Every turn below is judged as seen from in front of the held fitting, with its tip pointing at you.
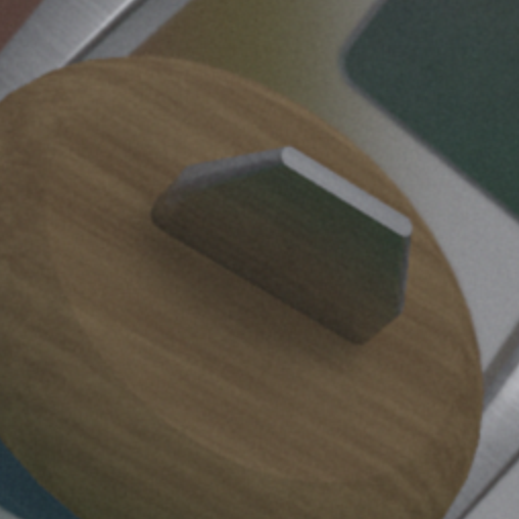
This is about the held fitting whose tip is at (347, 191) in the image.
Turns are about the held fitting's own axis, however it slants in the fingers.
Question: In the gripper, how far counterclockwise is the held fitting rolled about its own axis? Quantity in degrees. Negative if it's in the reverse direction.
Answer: 17.6

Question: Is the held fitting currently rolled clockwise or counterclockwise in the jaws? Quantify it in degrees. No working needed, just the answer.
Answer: Counterclockwise, 17.6°

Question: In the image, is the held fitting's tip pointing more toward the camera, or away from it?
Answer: Toward
